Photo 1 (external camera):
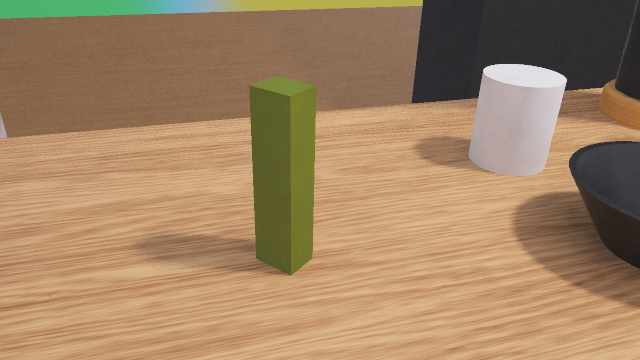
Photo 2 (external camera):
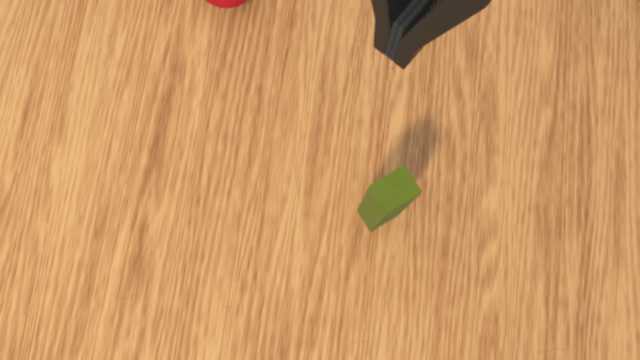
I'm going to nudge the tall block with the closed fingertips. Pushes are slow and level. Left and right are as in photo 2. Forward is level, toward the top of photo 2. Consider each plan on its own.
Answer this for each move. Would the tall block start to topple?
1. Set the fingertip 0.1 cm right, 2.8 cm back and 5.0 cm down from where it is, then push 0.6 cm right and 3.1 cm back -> Yes.
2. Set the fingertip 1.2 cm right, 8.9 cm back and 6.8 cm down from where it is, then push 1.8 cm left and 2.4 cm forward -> Yes.
